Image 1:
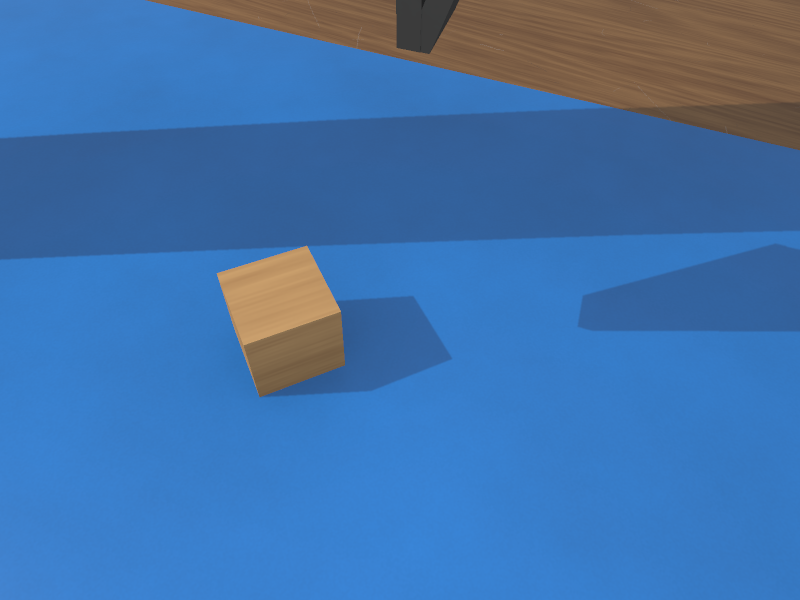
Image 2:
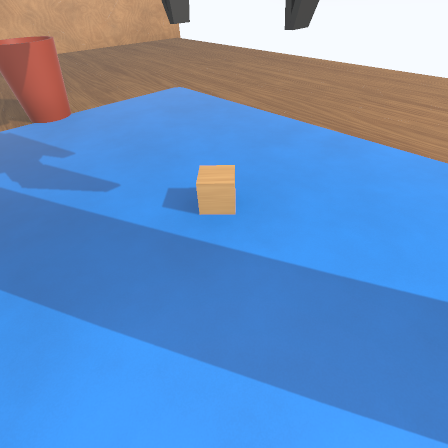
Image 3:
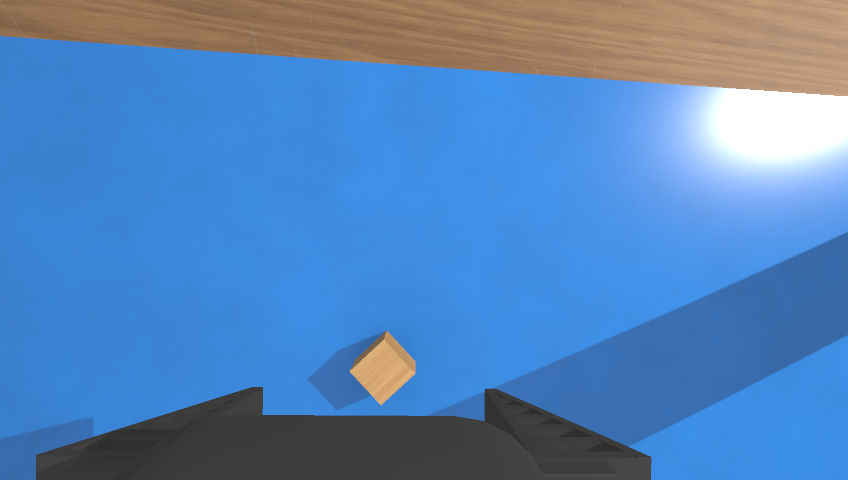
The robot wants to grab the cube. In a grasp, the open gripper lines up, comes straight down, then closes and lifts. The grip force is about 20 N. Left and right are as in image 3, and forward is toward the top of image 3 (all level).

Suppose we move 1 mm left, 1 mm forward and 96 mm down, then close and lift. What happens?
It slips out as the fingers close.

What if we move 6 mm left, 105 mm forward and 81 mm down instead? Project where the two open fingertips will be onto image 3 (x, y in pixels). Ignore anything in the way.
(301, 156) and (449, 159)

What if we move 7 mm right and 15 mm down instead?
(292, 389) and (494, 390)

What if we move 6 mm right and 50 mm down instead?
(311, 365) and (480, 366)

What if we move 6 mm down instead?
(268, 398) and (482, 399)

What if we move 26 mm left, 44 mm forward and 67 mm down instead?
(256, 270) and (414, 272)
